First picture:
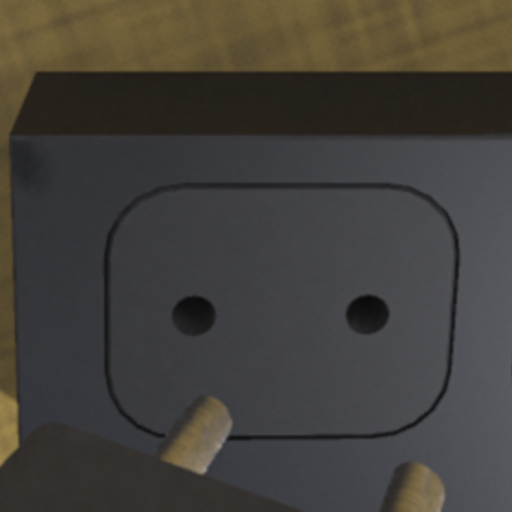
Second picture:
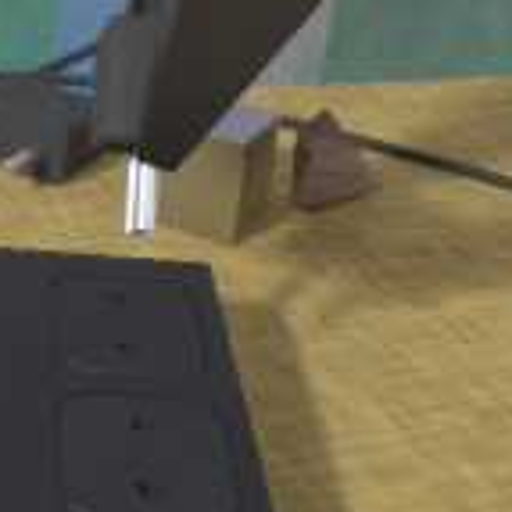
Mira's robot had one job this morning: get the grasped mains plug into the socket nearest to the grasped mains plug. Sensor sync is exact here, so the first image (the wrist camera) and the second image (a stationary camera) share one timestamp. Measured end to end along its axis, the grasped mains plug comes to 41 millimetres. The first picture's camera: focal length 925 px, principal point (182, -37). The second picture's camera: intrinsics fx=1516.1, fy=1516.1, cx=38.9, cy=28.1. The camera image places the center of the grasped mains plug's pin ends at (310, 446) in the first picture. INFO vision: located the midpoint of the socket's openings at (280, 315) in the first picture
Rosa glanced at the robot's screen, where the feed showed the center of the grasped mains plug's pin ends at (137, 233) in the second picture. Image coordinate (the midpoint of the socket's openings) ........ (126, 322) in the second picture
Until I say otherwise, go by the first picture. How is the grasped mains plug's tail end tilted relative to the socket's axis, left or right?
left
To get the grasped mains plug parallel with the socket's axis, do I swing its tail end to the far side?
yes
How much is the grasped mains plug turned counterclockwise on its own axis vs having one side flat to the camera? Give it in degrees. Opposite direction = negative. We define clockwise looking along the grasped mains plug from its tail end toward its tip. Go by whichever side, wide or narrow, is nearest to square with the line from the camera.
20
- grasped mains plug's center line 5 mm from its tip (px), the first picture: (291, 484)
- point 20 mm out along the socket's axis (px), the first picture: (310, 444)
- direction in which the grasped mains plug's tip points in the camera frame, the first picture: [0.44, -0.18, 0.88]
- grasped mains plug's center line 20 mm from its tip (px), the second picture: (143, 132)
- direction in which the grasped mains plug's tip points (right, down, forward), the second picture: [-0.07, 0.99, -0.15]
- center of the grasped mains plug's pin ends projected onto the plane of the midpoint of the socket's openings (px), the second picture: (126, 322)
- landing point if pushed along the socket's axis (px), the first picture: (280, 316)
